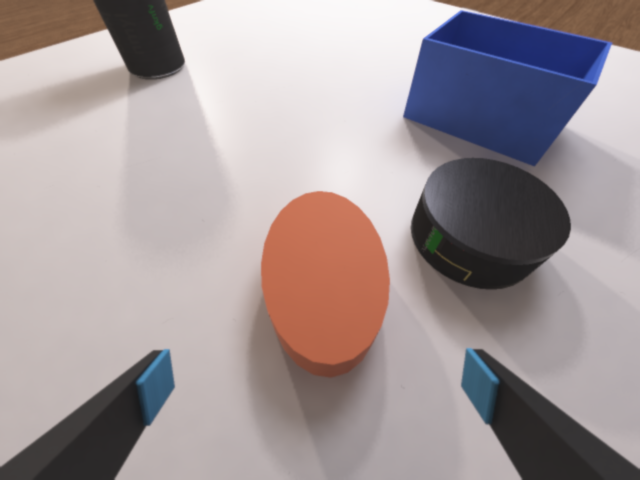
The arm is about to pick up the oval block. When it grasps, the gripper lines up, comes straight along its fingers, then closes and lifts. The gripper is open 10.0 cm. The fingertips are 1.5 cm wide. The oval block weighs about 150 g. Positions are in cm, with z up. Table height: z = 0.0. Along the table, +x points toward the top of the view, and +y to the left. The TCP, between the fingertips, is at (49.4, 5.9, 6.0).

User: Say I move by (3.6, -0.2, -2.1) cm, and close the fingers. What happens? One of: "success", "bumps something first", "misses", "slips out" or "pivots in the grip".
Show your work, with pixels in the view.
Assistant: Open fingertips: (216, 298) and (426, 297)
Their height above the table: 3.9 cm
Way in: clear.
Between the pads: nothing. They close 0.5 cm to the side of it.
Answer: misses
